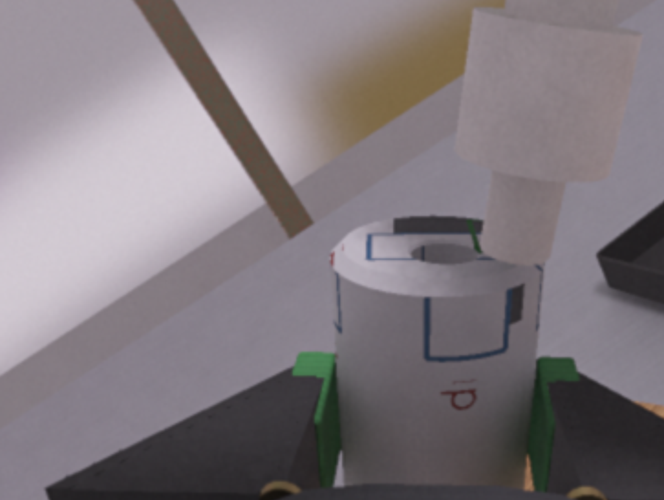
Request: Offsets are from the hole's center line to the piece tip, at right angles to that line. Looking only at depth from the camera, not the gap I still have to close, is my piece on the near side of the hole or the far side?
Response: It's on the near side.

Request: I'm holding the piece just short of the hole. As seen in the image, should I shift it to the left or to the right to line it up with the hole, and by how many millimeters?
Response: To the left, 10.6 mm

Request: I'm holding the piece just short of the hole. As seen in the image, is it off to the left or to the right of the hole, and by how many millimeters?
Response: To the right, 10.6 mm

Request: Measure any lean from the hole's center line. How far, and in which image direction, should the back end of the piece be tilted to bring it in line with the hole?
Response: 6.3° to the left

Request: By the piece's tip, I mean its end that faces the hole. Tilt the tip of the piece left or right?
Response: Right

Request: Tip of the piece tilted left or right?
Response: Left
